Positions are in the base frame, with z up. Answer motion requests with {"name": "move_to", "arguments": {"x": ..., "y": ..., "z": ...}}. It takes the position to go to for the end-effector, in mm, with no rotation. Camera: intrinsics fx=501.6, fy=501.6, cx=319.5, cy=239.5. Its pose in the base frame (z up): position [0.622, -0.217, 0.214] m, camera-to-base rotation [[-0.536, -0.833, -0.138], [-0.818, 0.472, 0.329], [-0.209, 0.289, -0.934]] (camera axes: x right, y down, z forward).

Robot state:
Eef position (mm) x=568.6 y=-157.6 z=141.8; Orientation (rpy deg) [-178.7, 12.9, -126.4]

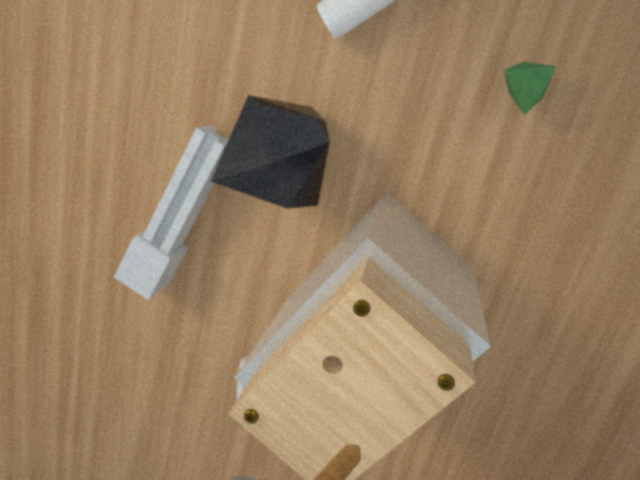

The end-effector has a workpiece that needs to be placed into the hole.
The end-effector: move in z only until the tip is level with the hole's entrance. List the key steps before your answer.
Now at x=568.6 y=-157.6 z=141.8
Move by x=0.0 y=0.0 z=-30.4
x: 568.6 + 0.0 = 568.6
y: -157.6 + 0.0 = -157.6
z: 141.8 - 30.4 = 111.4
Final answer: {"name": "move_to", "arguments": {"x": 568.6, "y": -157.6, "z": 111.4}}
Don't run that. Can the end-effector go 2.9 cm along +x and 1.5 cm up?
{"name": "move_to", "arguments": {"x": 597.6, "y": -157.6, "z": 156.8}}
